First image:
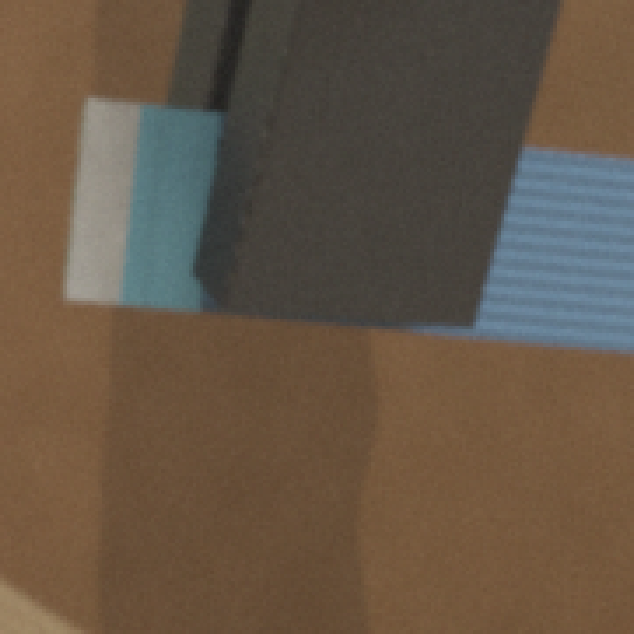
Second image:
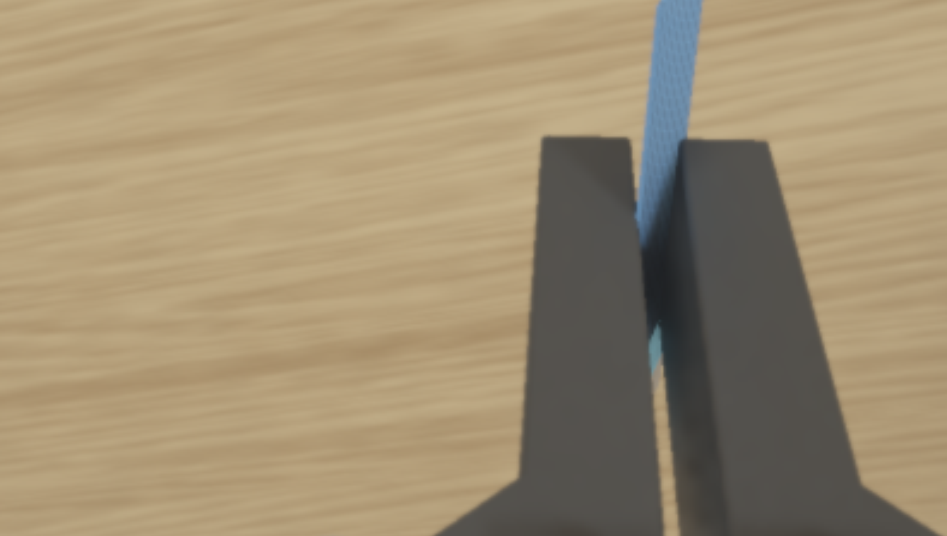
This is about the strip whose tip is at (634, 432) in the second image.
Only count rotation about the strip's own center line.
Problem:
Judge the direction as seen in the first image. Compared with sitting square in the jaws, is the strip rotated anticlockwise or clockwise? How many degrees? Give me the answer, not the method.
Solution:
19.2° anticlockwise
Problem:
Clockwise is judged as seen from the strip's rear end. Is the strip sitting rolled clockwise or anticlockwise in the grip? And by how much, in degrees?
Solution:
19.2° clockwise
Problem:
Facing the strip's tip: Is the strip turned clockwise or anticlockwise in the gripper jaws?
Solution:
Anticlockwise
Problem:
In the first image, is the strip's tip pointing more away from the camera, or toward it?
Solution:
Toward
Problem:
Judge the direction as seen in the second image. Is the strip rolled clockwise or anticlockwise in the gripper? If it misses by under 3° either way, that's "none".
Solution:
Clockwise
